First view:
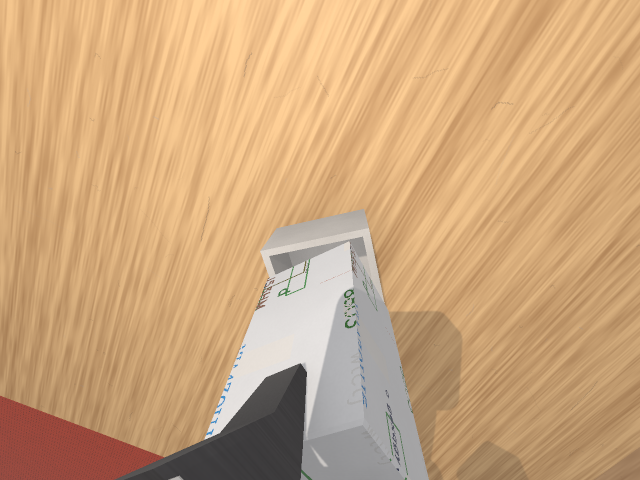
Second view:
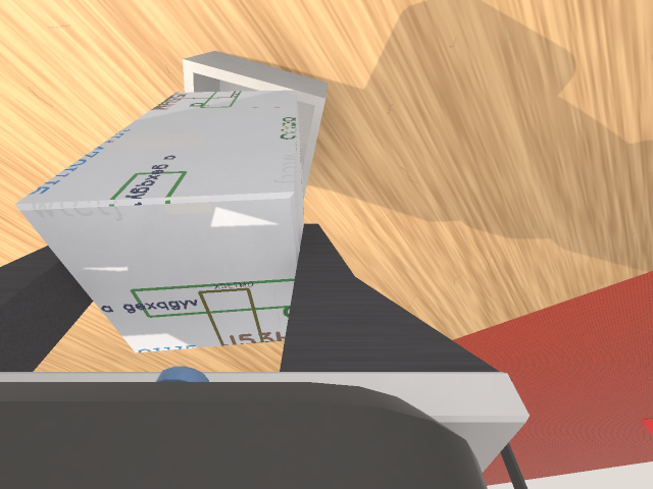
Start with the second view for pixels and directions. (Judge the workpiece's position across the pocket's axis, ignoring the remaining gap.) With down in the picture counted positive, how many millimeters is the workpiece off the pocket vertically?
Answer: -2.0 mm

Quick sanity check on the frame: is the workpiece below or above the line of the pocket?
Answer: Above

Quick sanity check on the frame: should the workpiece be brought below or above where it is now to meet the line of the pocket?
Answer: Below

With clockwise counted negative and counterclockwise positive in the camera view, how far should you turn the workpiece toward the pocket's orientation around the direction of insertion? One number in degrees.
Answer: -14.1°

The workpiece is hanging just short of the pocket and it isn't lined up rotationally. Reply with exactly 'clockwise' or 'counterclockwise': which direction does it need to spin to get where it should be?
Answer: clockwise

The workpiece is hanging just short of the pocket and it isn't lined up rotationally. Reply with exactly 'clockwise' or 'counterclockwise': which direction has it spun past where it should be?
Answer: counterclockwise

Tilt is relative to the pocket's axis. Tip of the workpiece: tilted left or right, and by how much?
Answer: Left by 5.8°

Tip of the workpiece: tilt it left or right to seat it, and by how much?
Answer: Right by 5.8°

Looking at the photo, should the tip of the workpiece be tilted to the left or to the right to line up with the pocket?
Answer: To the right.
